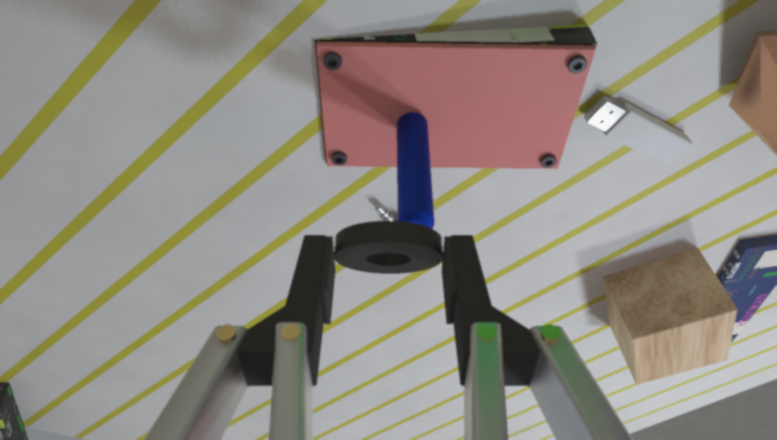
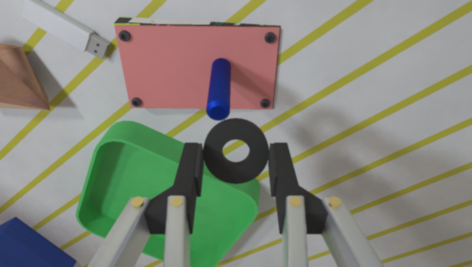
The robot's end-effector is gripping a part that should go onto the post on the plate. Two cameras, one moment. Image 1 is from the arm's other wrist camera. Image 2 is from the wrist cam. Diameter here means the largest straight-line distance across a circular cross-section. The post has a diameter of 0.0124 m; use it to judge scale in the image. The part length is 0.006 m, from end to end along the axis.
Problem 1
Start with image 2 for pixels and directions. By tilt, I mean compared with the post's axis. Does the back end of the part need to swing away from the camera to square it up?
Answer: Yes

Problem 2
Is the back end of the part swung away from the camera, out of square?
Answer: No

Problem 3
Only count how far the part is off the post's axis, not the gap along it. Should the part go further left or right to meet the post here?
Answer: left

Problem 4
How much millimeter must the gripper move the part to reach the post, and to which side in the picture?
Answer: 10 mm to the left

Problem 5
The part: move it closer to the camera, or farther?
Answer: Closer

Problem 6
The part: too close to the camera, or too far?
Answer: Too far

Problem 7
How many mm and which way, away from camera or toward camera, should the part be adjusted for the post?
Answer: 11 mm toward the camera.
